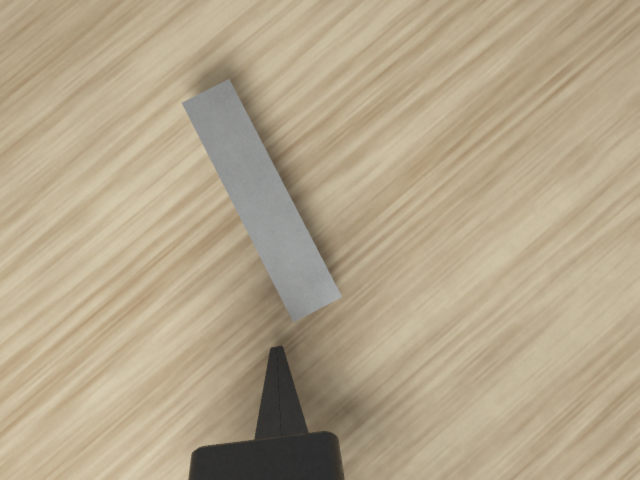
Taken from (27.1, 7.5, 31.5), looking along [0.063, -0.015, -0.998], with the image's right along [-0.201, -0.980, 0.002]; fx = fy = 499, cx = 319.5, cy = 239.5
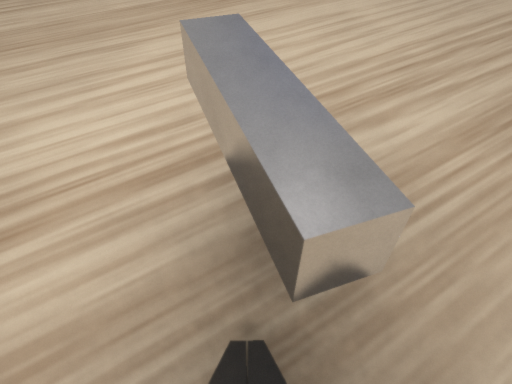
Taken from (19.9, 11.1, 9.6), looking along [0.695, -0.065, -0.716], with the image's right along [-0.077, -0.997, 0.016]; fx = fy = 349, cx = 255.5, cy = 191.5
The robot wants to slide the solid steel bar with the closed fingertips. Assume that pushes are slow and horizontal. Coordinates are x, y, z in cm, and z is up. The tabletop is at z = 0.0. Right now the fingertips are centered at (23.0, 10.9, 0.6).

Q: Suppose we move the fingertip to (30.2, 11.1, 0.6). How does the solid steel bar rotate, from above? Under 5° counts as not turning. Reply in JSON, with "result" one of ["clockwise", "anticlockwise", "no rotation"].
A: {"result": "no rotation"}
